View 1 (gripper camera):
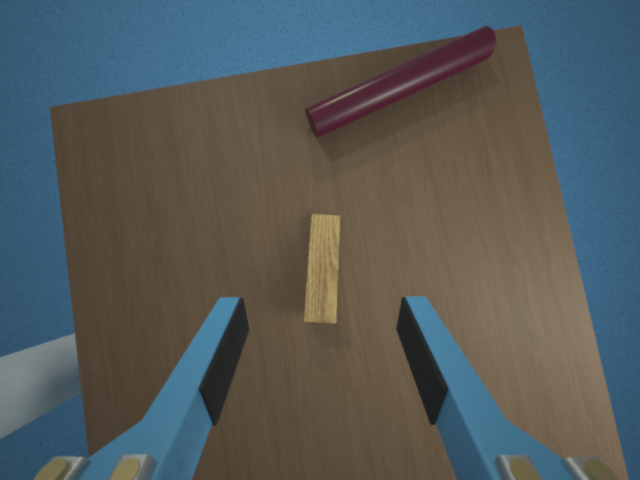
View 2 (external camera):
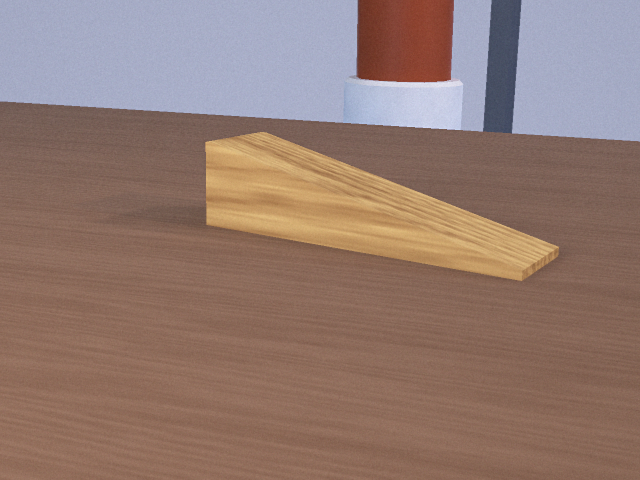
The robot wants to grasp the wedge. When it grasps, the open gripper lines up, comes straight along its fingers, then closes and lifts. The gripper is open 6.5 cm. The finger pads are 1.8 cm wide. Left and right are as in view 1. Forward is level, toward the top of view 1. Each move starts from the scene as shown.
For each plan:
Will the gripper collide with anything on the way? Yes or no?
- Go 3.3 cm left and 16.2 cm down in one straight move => Yes
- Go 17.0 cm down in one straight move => Yes
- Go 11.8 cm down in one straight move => No
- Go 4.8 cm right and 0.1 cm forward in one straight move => No
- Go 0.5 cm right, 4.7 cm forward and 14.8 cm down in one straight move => No
